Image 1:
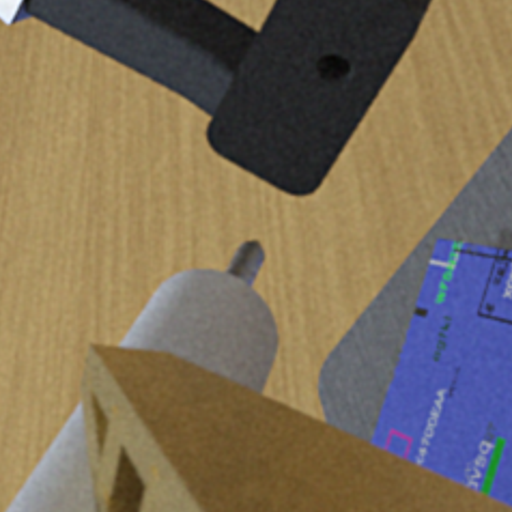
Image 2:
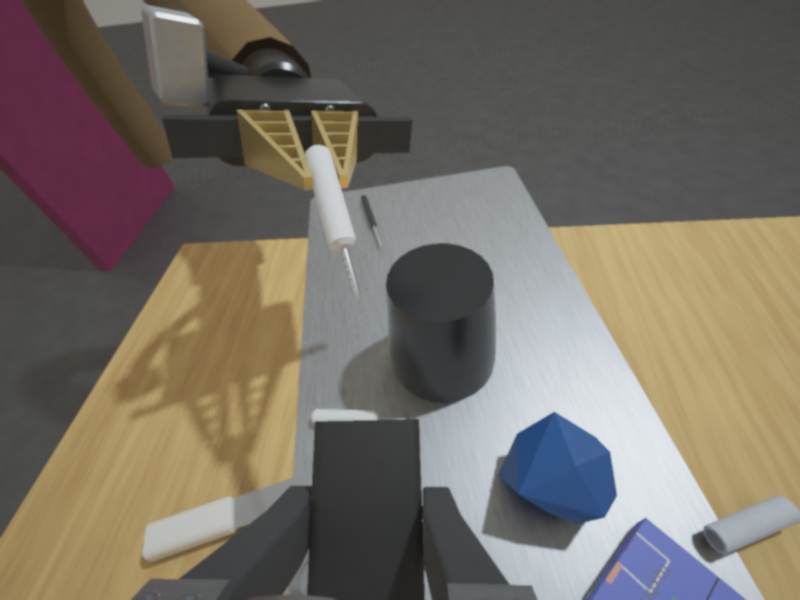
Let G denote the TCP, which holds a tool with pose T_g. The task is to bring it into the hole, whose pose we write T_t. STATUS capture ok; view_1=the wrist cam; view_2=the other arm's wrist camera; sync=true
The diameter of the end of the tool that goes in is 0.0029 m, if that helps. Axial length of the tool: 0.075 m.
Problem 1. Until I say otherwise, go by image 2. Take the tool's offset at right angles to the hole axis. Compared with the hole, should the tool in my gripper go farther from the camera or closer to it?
It should go closer to the camera.

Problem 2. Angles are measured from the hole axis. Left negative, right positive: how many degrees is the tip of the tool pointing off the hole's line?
16°

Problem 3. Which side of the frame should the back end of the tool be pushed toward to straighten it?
Right
